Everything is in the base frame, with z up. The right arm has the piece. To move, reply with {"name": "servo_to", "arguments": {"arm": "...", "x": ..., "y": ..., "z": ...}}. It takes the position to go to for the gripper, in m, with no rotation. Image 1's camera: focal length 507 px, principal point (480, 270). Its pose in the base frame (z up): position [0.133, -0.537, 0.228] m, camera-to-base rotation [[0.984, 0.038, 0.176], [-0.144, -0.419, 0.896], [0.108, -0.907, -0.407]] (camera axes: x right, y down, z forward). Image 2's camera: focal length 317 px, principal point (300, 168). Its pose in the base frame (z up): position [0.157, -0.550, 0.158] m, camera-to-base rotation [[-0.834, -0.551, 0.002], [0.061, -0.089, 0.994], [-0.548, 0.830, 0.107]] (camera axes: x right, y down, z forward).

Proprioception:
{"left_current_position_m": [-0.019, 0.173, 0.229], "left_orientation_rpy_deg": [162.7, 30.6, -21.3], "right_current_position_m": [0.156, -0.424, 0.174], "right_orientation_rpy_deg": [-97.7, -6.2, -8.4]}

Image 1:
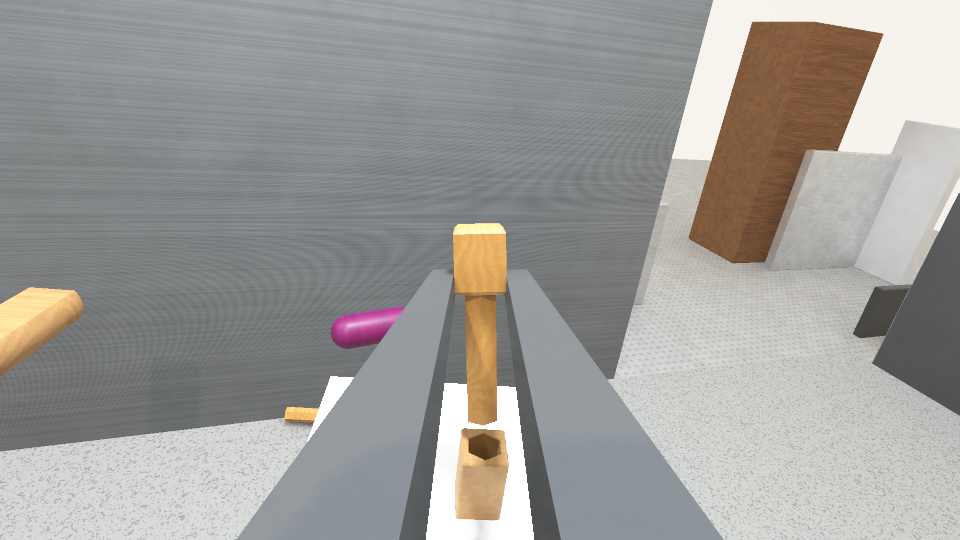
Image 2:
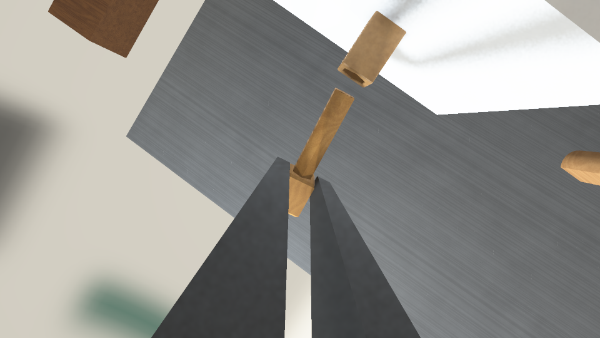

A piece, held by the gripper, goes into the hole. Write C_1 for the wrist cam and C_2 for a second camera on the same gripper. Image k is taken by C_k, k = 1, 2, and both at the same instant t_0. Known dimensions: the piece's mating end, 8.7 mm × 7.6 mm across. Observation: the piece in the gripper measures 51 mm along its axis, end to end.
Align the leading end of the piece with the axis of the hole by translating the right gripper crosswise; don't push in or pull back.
{"name": "servo_to", "arguments": {"arm": "right", "x": 0.157, "y": -0.428, "z": 0.174}}
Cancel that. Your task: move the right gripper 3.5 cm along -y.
{"name": "servo_to", "arguments": {"arm": "right", "x": 0.156, "y": -0.459, "z": 0.174}}
